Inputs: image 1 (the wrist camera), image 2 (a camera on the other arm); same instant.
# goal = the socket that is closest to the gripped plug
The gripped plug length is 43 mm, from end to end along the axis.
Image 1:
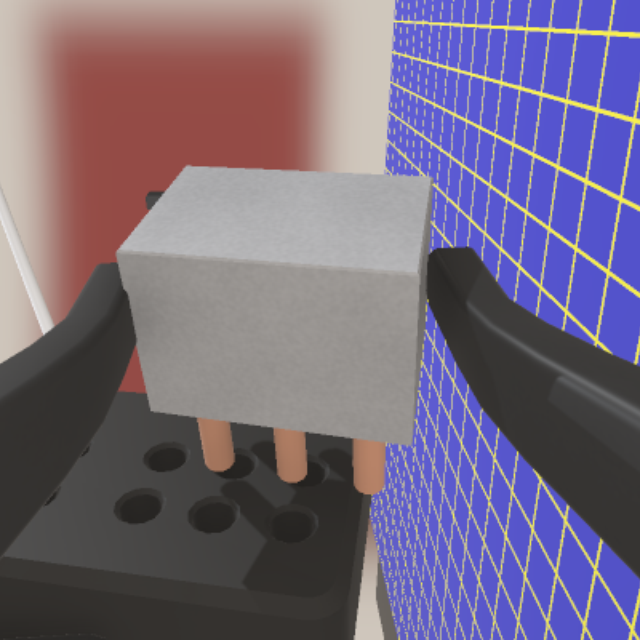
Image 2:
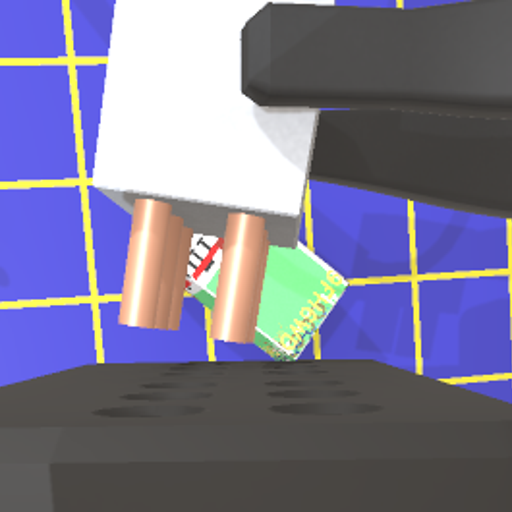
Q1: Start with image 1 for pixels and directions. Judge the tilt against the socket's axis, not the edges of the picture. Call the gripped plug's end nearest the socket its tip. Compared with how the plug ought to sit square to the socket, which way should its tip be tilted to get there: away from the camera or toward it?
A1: Toward it
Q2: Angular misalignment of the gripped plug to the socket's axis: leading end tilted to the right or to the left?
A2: right
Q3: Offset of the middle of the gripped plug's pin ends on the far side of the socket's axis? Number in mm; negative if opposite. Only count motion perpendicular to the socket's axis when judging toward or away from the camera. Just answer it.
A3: 4.3
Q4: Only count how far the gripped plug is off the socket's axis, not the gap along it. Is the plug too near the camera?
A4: No
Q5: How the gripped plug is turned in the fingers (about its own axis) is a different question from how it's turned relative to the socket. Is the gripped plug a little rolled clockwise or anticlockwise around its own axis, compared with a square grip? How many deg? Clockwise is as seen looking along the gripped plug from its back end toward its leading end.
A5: clockwise, 15°
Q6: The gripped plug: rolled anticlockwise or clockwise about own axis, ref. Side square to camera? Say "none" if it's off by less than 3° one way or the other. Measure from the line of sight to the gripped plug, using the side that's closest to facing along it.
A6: clockwise
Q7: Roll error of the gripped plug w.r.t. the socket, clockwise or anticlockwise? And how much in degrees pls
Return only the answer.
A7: clockwise, 3°
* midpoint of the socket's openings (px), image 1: (224, 487)
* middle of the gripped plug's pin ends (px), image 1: (300, 442)
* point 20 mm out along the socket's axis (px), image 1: (214, 379)
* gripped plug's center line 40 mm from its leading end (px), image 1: (285, 231)
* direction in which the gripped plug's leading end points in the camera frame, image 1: [0.07, 0.85, 0.53]
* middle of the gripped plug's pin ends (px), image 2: (192, 334)
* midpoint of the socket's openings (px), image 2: (244, 367)
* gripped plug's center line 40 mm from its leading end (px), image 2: (236, 39)
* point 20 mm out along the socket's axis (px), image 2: (242, 209)
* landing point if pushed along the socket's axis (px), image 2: (193, 364)
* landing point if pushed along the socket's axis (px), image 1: (301, 463)
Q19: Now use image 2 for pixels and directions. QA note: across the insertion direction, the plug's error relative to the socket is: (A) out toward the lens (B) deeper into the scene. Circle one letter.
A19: B
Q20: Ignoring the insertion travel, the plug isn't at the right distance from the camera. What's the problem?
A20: It's too far from the camera.
